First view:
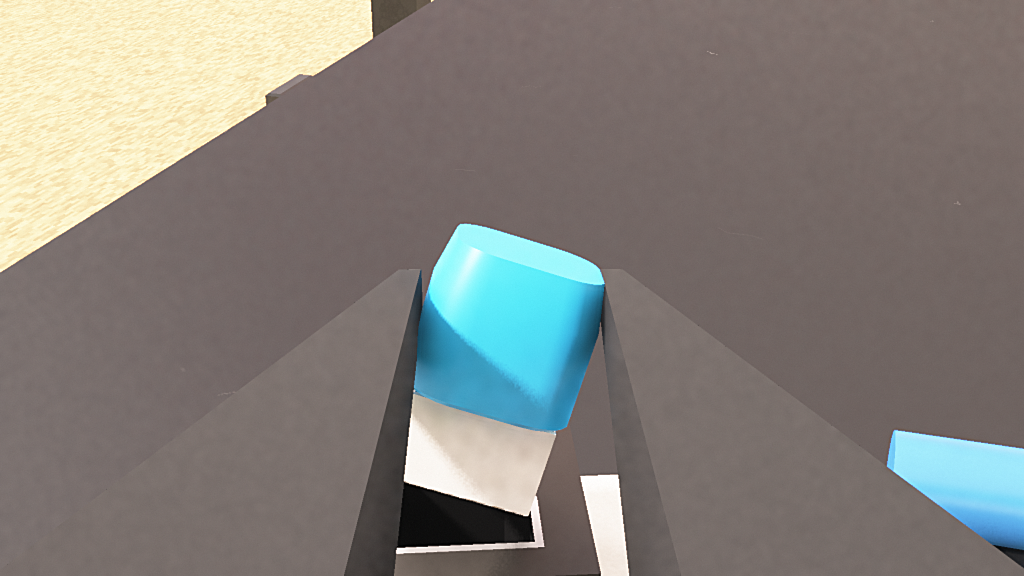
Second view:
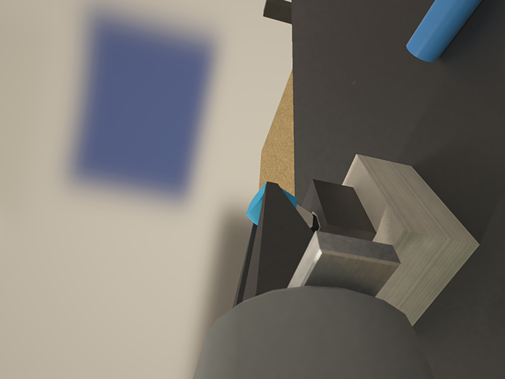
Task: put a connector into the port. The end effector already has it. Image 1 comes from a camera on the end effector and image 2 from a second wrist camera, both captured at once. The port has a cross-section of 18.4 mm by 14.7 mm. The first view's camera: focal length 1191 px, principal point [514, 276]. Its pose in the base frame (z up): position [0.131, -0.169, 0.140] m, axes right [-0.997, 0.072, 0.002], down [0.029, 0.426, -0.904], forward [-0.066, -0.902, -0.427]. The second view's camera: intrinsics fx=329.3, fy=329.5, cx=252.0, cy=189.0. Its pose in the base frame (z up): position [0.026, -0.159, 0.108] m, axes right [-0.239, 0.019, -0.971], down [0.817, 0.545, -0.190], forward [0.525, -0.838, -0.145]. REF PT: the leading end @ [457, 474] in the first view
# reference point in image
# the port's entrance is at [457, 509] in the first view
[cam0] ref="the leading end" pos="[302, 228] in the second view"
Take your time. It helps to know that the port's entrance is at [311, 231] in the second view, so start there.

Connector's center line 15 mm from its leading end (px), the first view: [493, 365]
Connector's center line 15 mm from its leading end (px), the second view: [280, 213]
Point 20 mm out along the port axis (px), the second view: [275, 224]
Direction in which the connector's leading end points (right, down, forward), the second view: [0.83, 0.54, 0.14]
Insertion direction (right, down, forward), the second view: [0.97, 0.19, 0.15]
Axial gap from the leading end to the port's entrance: 4.4 mm
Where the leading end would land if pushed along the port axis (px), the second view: [310, 229]
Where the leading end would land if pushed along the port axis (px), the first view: [458, 503]
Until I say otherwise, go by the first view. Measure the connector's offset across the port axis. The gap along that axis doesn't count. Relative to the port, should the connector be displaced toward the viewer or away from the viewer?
Toward the viewer
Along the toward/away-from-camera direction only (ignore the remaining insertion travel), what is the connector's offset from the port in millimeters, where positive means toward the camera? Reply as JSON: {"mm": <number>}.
{"mm": -1.2}
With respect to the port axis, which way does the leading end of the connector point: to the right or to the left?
Left
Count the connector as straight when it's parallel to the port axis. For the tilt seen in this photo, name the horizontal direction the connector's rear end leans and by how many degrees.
Right, 18°
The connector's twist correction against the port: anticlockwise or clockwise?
The twist correction is anticlockwise.
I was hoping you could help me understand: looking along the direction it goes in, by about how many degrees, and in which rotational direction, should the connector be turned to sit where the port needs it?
4° counterclockwise
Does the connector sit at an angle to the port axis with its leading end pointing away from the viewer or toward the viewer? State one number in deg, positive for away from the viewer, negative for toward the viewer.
-12
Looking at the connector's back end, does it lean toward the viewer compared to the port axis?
No
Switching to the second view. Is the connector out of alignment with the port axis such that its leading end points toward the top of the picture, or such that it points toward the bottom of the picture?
Down
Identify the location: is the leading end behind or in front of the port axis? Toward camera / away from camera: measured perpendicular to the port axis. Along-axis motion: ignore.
Behind
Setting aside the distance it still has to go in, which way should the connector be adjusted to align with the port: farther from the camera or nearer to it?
Nearer
